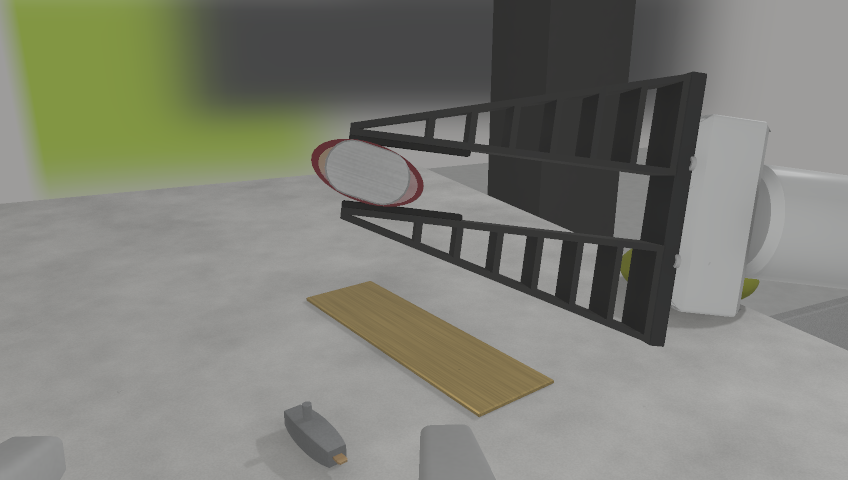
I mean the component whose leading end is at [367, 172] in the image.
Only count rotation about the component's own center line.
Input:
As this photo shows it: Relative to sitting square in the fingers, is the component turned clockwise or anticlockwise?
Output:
Clockwise
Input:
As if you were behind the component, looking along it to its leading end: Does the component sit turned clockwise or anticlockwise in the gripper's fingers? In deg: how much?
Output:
11 deg anticlockwise
